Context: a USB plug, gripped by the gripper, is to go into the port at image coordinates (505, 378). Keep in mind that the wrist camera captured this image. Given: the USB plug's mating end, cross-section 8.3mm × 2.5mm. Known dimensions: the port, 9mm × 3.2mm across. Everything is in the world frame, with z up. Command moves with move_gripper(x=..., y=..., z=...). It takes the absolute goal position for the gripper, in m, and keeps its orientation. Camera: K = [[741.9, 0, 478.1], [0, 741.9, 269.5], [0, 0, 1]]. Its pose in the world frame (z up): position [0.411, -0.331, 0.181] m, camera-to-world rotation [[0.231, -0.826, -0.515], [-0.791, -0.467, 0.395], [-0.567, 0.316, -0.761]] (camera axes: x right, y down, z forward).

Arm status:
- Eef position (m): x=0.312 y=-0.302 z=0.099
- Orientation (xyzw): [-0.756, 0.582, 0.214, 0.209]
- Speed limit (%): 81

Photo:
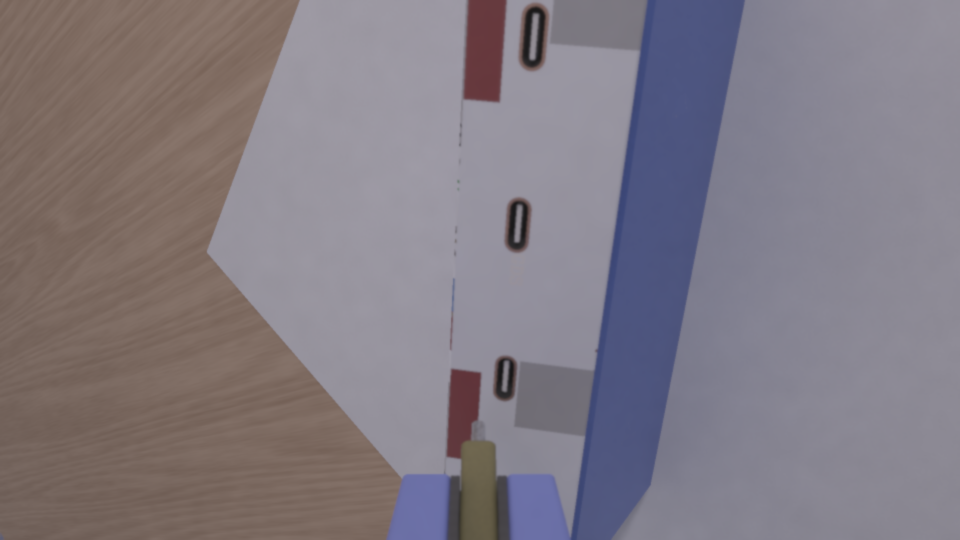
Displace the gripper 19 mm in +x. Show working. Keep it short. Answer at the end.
Now at x=0.312 y=-0.302 z=0.099
Move by x=0.019 y=0.000 z=0.000
x: 0.312 + 0.019 = 0.331
y: -0.302 + 0.000 = -0.302
z: 0.099 + 0.000 = 0.099
=> move_gripper(x=0.331, y=-0.302, z=0.099)
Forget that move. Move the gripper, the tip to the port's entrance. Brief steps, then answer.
Now at x=0.312 y=-0.302 z=0.099
Move by x=0.011 y=0.001 z=-0.005
x: 0.312 + 0.011 = 0.323
y: -0.302 + 0.001 = -0.301
z: 0.099 - 0.005 = 0.094
=> move_gripper(x=0.323, y=-0.301, z=0.094)
